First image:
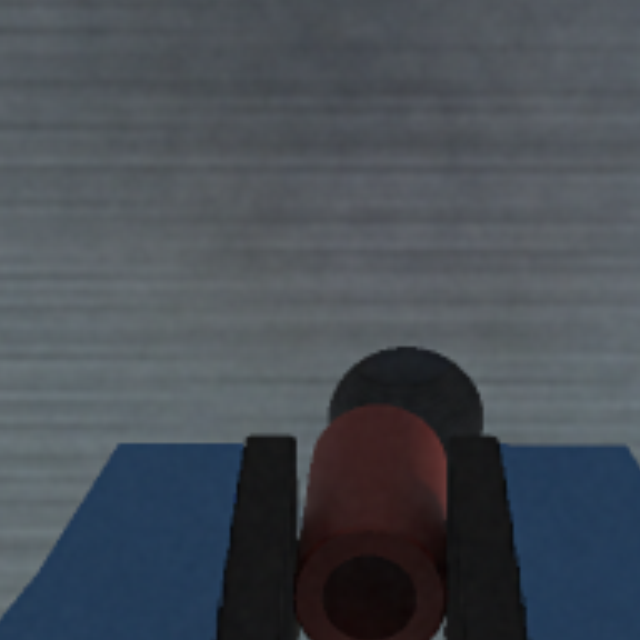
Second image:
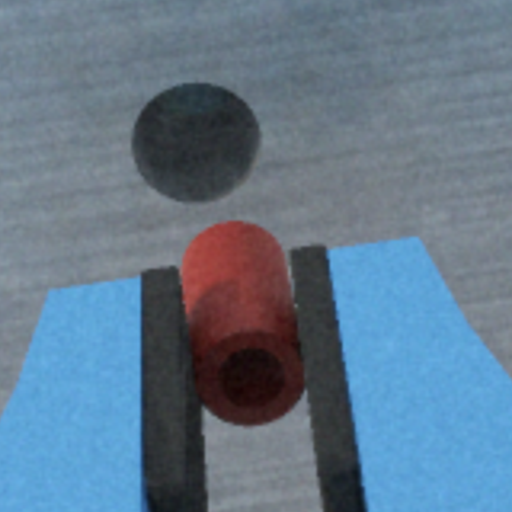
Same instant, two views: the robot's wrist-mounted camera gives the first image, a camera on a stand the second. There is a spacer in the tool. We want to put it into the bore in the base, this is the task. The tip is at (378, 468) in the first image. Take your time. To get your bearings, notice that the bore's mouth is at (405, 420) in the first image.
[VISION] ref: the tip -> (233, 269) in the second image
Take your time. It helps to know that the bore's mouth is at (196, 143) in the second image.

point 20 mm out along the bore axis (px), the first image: (411, 578)
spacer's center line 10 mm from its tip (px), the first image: (372, 550)
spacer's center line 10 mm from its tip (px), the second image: (245, 339)
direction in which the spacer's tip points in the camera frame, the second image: [-0.10, -0.42, 0.90]
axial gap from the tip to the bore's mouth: 14.3 mm
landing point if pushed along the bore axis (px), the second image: (226, 183)
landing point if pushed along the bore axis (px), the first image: (378, 366)
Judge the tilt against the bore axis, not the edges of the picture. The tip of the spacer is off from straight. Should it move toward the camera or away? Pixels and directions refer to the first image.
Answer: toward
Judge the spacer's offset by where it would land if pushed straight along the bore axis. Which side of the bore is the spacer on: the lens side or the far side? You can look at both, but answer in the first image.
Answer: the lens side
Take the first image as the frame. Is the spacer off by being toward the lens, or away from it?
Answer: Toward the lens, 3.2 mm.
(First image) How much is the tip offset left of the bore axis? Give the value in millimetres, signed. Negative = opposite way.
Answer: 1.5
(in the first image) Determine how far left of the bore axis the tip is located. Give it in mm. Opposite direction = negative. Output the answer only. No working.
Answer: 1.5
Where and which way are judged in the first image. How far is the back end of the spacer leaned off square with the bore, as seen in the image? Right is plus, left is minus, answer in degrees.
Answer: -2°
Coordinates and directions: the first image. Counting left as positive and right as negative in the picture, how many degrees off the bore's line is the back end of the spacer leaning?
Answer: 2°
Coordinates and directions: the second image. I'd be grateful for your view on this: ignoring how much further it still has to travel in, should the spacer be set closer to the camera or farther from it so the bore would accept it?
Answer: closer
